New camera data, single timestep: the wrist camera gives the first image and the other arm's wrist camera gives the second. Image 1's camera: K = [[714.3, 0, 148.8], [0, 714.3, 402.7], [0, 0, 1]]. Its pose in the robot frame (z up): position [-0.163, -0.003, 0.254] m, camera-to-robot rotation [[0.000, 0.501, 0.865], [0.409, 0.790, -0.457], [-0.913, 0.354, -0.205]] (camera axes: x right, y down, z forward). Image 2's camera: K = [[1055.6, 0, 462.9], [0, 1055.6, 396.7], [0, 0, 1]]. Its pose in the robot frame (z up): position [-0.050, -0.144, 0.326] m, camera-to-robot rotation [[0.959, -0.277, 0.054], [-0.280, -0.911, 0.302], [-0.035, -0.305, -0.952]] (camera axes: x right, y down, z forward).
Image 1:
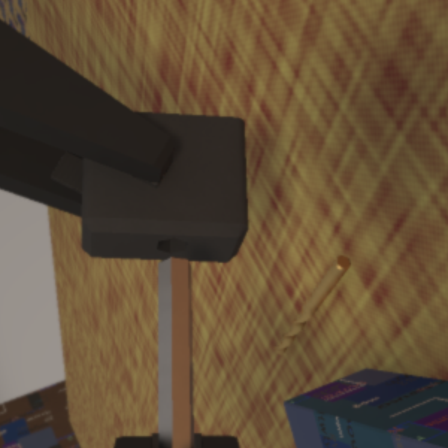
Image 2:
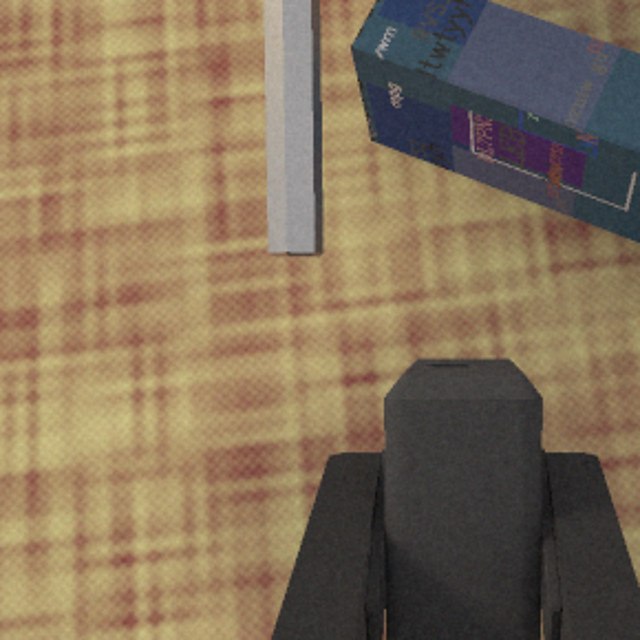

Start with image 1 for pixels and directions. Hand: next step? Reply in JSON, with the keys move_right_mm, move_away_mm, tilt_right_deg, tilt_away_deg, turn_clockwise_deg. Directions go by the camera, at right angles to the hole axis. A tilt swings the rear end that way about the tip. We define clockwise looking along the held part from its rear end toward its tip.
{"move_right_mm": -0.6, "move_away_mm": 19.0, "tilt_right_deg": 0, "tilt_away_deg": 0, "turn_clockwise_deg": 19}
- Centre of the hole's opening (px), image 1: (172, 246)
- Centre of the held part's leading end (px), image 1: (175, 263)
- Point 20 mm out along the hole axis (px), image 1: (172, 331)
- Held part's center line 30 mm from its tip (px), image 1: (176, 415)
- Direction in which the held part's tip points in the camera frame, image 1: [0.00, -0.97, 0.25]
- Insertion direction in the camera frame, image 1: [0.00, -0.97, 0.25]
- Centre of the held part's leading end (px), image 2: (296, 256)
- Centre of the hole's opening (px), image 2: (454, 365)
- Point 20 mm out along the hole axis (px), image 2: (454, 200)
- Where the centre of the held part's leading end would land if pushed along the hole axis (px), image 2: (297, 366)
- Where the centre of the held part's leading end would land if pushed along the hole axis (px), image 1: (174, 201)
